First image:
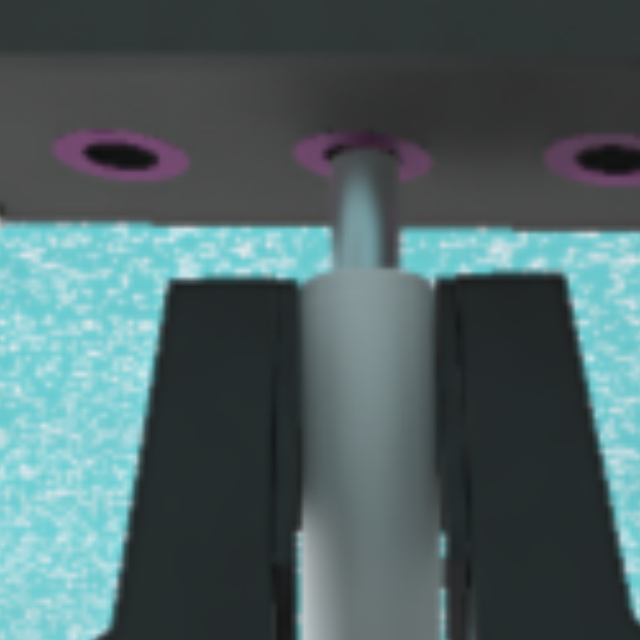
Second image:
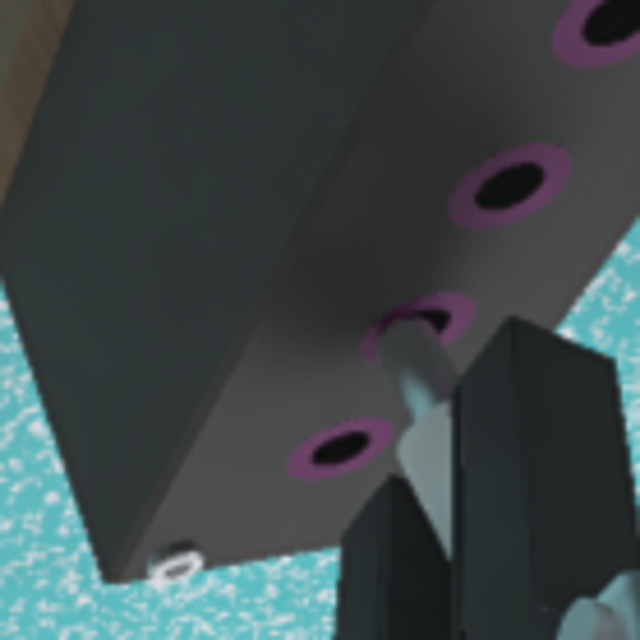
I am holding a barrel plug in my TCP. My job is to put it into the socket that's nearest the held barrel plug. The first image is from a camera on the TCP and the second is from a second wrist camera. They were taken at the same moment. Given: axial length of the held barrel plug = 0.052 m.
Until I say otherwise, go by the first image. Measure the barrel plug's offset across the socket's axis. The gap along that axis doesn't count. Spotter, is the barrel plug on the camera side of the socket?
Yes
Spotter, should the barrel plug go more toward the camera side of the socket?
No
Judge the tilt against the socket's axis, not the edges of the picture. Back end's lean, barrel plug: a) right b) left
a
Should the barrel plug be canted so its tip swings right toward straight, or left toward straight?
Right
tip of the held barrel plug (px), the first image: [364, 153]
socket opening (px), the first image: [362, 157]
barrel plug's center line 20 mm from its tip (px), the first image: [368, 404]
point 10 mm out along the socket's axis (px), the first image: [352, 279]
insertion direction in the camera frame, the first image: [0.08, -0.95, 0.31]
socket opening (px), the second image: [418, 328]
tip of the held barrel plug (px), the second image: [400, 332]
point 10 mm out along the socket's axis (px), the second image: [460, 423]
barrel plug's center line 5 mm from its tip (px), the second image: [423, 376]
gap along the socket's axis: 0.5 mm
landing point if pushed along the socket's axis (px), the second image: [398, 327]
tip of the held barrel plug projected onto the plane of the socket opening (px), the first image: [364, 146]
